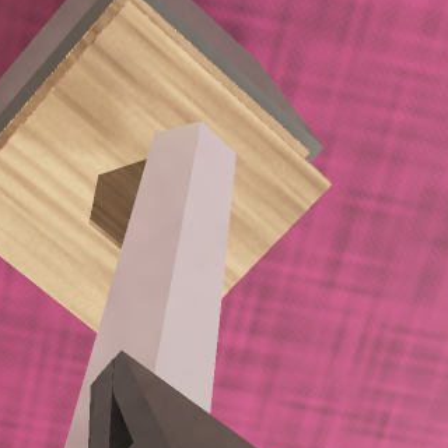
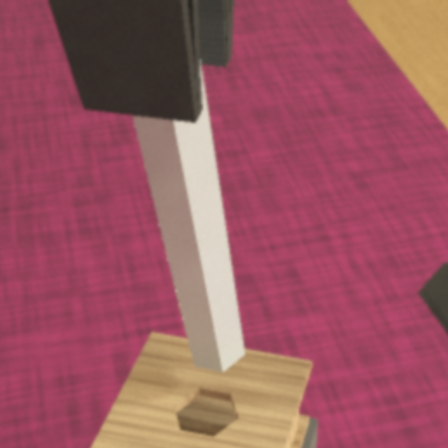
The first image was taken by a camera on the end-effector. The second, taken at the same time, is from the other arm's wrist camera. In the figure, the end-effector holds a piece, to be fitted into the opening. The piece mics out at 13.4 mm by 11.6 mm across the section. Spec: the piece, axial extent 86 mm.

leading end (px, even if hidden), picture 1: (189, 163)
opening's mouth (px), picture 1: (137, 207)
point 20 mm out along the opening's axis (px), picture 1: (140, 250)
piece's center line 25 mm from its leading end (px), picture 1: (174, 241)
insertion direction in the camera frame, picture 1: [-0.03, -0.36, 0.93]
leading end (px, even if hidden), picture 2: (216, 349)
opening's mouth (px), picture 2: (206, 411)
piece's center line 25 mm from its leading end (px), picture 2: (202, 277)
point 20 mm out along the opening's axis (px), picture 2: (200, 347)
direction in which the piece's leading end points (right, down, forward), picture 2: [0.03, 0.52, 0.85]
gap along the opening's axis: 9 mm
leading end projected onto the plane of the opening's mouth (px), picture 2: (218, 376)
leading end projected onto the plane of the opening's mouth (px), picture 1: (186, 149)
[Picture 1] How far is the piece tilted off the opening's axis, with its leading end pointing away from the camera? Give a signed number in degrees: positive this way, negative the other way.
-6
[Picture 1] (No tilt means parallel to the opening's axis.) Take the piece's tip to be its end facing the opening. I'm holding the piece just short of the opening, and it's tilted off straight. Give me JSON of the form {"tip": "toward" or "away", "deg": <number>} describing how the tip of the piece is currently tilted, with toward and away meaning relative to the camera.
{"tip": "toward", "deg": 6}
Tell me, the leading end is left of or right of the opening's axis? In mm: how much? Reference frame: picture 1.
9 mm right
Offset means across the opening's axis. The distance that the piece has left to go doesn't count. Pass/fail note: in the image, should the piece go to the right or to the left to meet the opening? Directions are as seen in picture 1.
To the left
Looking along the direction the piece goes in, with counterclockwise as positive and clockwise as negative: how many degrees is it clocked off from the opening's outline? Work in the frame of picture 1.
-2°
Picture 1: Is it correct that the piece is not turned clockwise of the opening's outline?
No
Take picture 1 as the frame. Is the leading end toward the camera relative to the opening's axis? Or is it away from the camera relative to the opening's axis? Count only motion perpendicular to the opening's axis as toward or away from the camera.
toward
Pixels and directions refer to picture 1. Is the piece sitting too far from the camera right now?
No
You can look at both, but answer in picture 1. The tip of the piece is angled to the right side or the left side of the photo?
It is angled to the right side.
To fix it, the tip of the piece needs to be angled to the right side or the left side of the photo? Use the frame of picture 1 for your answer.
It needs to be angled to the left side.
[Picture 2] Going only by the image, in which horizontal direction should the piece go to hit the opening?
Leftward
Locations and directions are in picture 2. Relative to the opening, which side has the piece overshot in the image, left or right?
Right
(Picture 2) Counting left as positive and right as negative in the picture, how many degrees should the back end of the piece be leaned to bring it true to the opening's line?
-5°
